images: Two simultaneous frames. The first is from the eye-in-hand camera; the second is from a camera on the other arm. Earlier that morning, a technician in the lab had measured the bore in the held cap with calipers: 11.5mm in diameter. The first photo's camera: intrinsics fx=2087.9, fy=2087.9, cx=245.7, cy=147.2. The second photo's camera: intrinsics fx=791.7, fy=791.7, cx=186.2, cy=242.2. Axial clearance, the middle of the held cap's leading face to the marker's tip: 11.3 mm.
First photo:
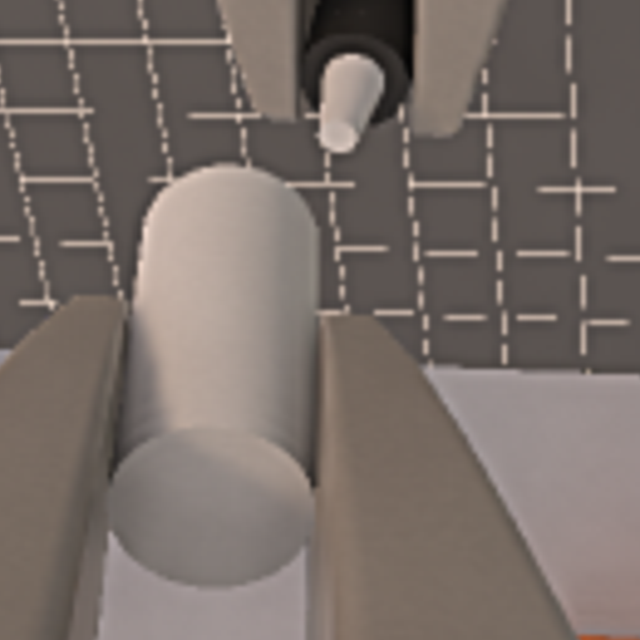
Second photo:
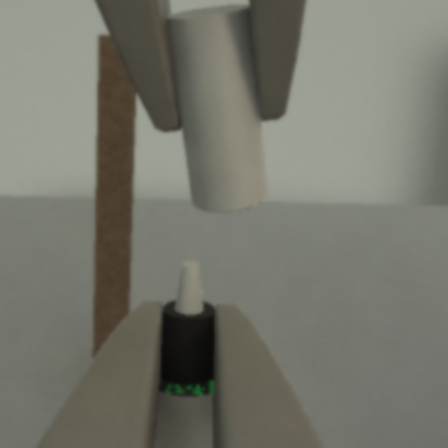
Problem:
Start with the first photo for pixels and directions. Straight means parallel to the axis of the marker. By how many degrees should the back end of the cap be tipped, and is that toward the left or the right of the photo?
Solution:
8°, toward the left.
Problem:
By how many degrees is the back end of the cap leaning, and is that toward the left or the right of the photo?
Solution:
8°, toward the right.
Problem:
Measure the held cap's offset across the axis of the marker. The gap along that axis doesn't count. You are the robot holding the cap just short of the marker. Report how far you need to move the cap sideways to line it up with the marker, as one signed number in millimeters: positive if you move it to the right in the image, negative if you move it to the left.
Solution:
+5.6 mm
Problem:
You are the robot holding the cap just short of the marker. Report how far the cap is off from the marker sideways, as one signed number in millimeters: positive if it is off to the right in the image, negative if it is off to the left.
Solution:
-5.6 mm
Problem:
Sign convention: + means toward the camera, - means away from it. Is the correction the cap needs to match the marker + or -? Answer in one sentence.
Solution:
The correction is +.
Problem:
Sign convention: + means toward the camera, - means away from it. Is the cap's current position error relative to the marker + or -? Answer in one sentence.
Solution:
The error is -.
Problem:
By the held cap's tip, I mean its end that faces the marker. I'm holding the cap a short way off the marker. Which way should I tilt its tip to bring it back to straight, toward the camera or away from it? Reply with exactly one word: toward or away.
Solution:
toward
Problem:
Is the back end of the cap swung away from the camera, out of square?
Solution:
No
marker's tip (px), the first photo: (337, 136)
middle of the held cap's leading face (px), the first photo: (230, 237)
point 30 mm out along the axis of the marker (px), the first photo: (266, 381)
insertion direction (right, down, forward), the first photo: [0.20, -0.56, 0.80]
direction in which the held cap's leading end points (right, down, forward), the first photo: [0.03, -0.51, 0.86]
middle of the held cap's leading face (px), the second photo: (230, 199)
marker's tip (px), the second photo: (190, 264)
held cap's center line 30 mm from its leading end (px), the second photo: (209, 21)
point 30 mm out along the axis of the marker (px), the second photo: (197, 90)
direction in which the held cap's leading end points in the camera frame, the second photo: [0.13, 0.92, 0.37]
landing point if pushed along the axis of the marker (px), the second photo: (227, 261)
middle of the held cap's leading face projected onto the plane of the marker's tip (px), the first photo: (259, 154)
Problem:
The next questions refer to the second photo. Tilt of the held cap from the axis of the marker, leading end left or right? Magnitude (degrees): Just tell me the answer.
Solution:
right, 9°
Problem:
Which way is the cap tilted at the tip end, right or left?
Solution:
Right
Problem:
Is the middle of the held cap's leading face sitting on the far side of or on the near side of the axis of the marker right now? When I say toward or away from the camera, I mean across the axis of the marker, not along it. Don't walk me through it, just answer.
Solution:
far side
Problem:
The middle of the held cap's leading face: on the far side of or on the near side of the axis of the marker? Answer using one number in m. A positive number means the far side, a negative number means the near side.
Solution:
0.0027
